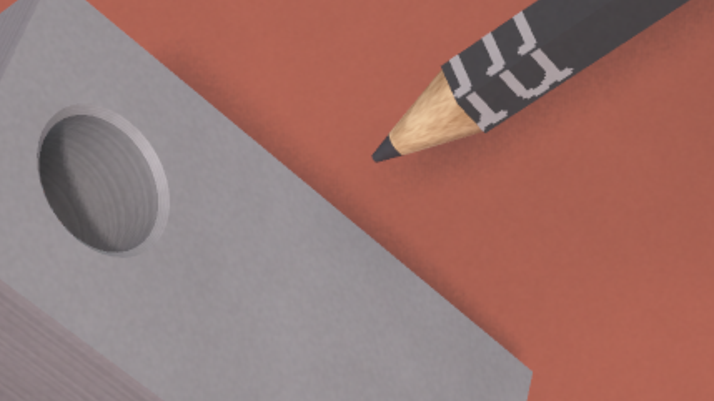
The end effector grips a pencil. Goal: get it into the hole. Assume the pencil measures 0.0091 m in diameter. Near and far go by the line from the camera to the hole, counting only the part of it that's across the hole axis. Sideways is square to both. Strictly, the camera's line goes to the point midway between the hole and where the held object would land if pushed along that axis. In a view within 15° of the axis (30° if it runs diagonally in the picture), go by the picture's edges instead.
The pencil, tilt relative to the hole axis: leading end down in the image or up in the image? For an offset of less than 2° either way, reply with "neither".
Down

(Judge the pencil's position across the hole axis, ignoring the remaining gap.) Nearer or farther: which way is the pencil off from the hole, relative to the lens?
Farther

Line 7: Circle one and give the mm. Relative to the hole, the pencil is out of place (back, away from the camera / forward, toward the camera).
Back, away from the camera, 10.0 mm

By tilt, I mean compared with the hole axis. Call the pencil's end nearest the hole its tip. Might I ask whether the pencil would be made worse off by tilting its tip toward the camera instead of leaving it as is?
Yes

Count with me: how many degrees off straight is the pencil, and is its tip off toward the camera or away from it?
18 degrees, toward the camera.

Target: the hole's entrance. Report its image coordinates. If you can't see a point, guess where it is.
(105, 179)

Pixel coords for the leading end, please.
(374, 158)

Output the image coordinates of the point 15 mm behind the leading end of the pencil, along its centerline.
(495, 78)

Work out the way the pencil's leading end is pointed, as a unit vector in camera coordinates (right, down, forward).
[-0.74, 0.51, 0.43]

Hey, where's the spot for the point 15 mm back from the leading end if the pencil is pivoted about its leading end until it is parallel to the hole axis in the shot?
(483, 100)

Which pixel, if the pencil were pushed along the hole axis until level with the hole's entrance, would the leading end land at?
(216, 243)

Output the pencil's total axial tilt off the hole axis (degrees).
19
